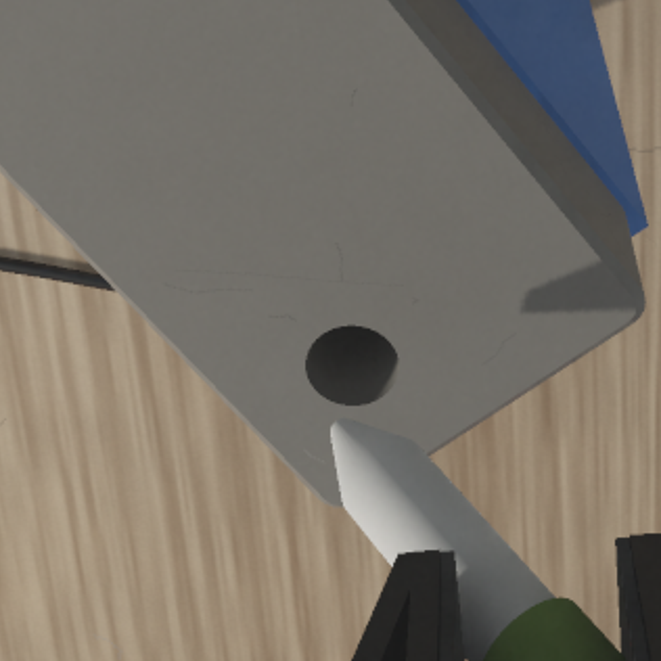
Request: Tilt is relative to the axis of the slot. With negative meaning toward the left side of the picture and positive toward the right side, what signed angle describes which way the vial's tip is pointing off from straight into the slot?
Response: -34.6°
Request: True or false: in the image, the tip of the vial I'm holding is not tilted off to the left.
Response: False
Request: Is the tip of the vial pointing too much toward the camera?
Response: Yes
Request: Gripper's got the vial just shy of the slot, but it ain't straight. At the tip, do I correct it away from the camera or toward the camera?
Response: Away
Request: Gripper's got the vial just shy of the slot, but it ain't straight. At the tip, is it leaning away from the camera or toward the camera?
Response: Toward
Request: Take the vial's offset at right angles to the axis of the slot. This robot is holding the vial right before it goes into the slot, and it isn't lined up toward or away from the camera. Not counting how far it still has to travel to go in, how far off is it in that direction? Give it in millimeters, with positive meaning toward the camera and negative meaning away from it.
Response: -1 mm
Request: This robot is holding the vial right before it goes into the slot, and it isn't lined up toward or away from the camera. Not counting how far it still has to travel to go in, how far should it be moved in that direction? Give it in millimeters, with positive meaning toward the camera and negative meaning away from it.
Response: +1 mm
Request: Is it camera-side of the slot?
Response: No.
